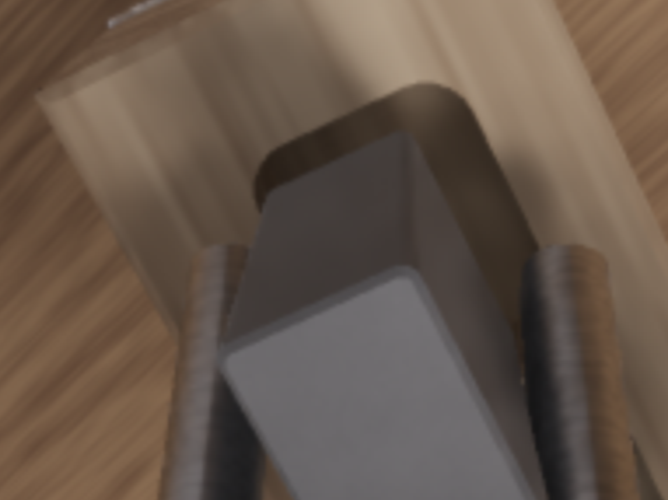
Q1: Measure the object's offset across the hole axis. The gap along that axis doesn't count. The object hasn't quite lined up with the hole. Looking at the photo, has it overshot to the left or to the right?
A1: It has overshot to the left.

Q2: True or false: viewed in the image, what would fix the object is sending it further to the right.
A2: True

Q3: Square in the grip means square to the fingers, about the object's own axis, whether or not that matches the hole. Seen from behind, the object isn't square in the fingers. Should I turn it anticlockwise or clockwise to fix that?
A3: clockwise

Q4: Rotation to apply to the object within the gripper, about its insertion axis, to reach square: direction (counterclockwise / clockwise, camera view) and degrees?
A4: clockwise, 26.0°
